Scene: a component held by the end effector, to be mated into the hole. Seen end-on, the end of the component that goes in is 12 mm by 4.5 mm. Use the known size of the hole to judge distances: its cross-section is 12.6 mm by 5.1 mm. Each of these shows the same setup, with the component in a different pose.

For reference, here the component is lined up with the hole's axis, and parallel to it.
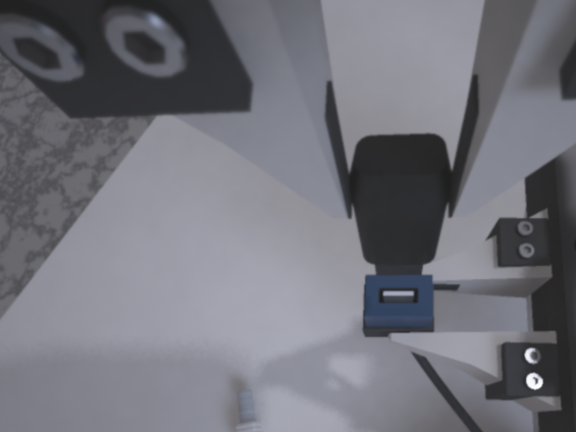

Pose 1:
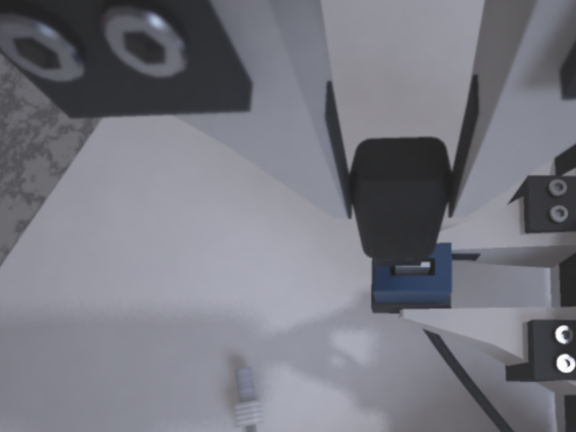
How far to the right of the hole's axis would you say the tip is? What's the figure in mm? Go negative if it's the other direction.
-4.0
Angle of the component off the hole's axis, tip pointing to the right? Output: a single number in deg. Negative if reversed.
0
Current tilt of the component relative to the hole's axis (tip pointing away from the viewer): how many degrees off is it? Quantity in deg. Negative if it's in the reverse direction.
0
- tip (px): (398, 258)
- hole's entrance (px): (412, 266)
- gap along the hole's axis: 7.0 mm

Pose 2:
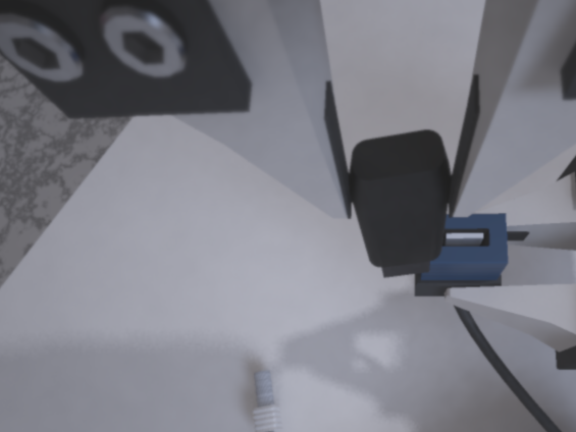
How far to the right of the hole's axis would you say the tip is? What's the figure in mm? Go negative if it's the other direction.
-13.5
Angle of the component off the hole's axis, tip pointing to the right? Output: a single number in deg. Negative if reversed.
3
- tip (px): (405, 267)
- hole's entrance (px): (465, 237)
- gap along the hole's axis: 0.4 mm

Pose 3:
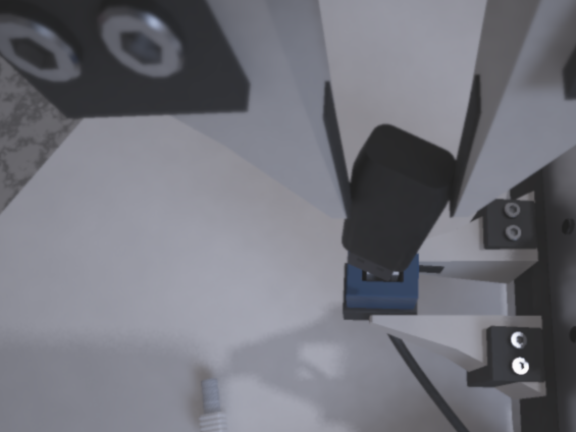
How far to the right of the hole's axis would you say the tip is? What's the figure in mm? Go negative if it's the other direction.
-3.6
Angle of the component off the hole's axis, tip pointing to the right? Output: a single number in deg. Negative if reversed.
-6
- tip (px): (370, 265)
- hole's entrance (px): (382, 273)
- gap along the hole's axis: 15.2 mm

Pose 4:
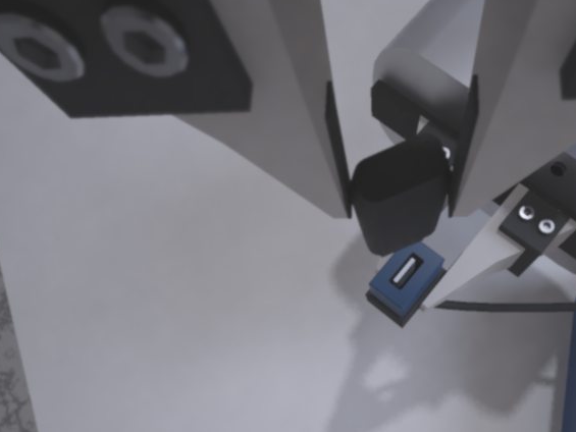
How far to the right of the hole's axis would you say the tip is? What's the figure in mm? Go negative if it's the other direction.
-2.4
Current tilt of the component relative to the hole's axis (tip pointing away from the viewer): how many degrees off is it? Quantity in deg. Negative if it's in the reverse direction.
7
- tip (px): (399, 241)
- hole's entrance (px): (406, 271)
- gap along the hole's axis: 25.4 mm

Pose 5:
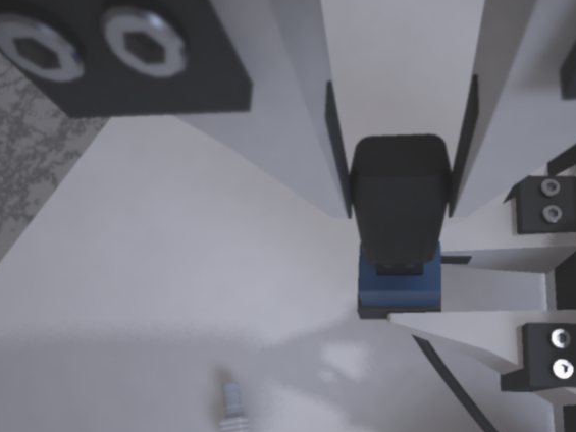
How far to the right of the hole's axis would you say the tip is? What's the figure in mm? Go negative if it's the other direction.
0.0
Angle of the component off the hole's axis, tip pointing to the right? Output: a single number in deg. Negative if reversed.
0
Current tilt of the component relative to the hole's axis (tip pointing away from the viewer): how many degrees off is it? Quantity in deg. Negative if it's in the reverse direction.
0
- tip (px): (399, 265)
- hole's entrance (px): (399, 266)
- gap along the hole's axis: 1.1 mm

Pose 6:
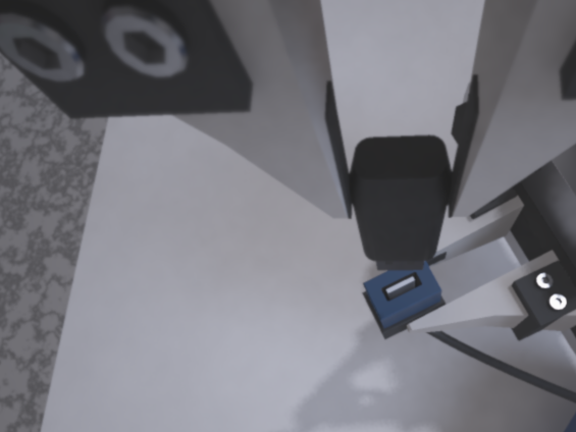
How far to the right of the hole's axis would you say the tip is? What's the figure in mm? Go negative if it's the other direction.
0.5
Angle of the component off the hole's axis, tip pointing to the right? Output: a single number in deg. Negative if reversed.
-3
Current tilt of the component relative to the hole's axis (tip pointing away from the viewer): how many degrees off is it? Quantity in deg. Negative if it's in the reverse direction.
1
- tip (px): (400, 262)
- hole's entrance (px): (401, 286)
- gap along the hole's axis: 25.3 mm

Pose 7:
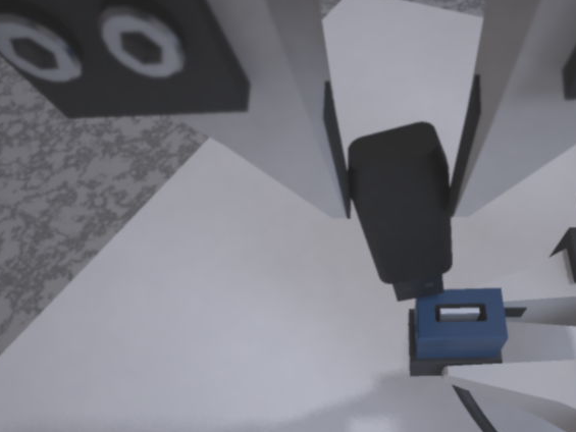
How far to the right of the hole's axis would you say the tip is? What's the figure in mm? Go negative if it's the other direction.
-11.2
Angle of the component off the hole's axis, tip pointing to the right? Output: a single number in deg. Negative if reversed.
8
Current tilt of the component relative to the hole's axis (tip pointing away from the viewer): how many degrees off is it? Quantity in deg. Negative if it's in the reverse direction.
2
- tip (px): (419, 290)
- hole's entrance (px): (460, 312)
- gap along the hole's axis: 1.0 mm
